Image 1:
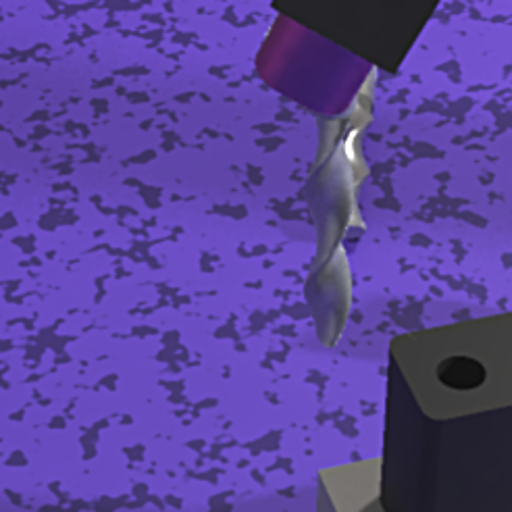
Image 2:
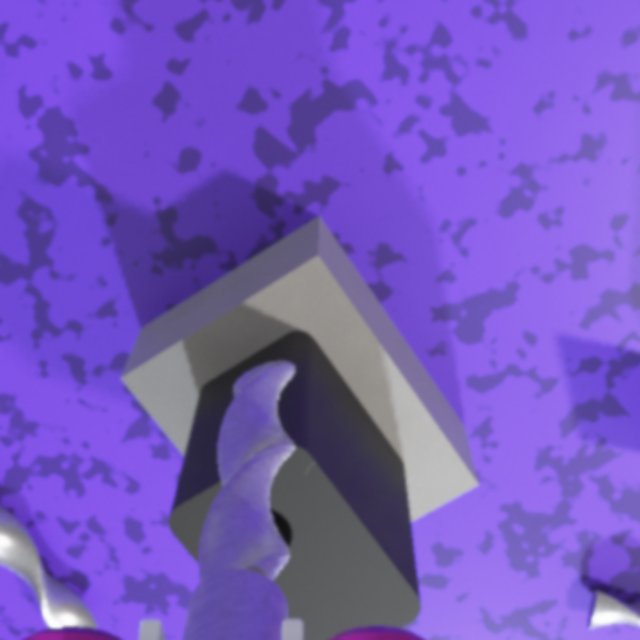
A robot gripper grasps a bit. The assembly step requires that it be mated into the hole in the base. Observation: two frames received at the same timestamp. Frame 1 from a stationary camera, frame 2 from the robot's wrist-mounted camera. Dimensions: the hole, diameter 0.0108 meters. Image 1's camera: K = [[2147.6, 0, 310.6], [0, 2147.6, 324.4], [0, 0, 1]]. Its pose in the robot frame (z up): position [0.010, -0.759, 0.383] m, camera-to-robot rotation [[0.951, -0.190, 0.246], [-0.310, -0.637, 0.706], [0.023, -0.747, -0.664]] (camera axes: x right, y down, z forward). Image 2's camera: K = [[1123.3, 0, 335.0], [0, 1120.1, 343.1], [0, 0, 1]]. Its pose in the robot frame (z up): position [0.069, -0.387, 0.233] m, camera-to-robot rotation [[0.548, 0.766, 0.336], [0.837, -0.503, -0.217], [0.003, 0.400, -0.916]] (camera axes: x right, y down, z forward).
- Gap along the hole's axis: 0.26 cm
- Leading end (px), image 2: (264, 379)
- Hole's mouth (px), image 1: (461, 372)
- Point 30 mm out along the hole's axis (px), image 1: (471, 264)
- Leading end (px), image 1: (326, 332)
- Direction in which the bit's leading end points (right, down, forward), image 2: [-0.01, -0.38, 0.92]
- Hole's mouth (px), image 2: (260, 534)
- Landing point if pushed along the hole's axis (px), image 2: (265, 372)
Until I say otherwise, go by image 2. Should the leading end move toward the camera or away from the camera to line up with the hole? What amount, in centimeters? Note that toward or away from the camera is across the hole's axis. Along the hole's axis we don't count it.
Away, 2.99 cm
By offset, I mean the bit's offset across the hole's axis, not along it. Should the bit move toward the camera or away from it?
away
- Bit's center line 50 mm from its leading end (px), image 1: (329, 142)
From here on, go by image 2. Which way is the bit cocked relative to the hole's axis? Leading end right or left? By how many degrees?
0°
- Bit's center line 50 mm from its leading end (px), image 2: (243, 561)
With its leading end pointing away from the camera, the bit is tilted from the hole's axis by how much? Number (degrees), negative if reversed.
1
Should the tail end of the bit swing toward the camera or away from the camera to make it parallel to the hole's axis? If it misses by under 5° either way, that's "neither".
neither
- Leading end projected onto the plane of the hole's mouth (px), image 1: (326, 341)
